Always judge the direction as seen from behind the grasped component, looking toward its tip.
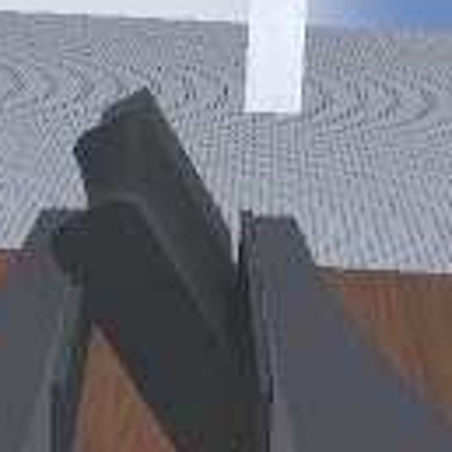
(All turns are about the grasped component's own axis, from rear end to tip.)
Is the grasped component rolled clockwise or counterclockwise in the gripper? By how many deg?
31° counterclockwise

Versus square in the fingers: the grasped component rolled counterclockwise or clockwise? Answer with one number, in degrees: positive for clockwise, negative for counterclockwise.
-31
